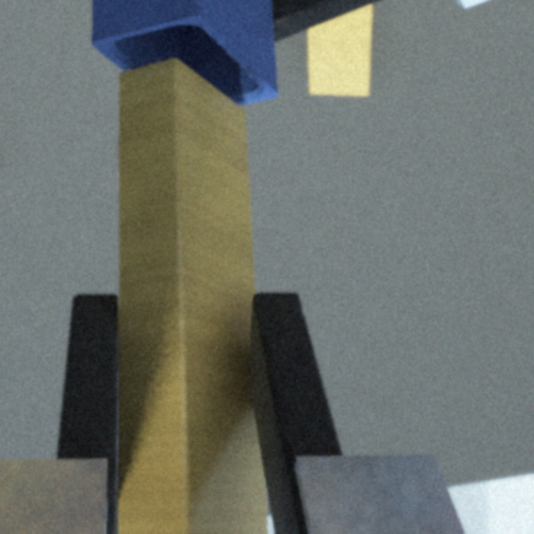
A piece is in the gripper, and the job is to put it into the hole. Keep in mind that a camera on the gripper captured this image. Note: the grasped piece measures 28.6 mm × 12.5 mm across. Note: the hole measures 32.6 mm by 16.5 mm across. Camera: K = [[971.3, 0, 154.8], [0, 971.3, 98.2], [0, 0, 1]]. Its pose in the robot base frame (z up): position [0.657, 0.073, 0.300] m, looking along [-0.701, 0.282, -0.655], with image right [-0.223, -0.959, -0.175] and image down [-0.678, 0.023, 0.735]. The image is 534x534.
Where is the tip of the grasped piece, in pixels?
(184, 91)

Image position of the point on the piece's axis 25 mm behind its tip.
(188, 218)

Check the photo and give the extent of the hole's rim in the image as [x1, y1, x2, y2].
[107, 23, 263, 110]

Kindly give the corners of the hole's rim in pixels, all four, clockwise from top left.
(107, 45), (193, 23), (263, 94), (187, 110)

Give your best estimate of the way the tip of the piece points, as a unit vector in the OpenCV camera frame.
[-0.01, -0.91, 0.41]

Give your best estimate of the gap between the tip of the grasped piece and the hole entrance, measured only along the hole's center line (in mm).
1.7

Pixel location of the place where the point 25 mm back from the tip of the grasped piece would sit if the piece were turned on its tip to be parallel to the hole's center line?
(188, 218)

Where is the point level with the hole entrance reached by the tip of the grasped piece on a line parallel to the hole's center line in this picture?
(184, 83)

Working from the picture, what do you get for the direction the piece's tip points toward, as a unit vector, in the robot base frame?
[0.33, 0.11, -0.94]

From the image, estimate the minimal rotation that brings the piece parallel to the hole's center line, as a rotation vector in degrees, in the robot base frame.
[0, 0, 0]

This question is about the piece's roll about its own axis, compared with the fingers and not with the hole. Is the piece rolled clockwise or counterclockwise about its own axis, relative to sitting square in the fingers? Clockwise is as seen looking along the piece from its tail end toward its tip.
counterclockwise

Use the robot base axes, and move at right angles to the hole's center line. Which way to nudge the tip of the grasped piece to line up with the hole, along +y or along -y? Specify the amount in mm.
2.2 mm -y

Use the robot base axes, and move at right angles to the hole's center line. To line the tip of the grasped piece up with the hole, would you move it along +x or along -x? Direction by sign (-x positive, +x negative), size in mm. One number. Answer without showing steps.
-4.5

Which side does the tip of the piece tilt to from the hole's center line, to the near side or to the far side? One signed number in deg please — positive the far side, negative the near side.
0.0

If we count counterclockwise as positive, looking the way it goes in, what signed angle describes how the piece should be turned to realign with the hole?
-3.9°

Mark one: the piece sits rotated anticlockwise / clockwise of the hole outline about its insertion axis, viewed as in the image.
anticlockwise

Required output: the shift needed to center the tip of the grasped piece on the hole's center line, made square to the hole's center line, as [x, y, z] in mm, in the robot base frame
[4.5, -2.2, 1.3]

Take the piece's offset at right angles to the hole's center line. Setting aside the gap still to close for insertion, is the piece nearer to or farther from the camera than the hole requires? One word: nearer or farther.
farther

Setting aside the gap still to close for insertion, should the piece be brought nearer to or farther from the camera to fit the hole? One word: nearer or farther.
nearer

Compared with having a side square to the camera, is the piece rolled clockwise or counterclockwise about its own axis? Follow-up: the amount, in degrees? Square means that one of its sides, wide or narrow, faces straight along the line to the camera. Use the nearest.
28.7° counterclockwise
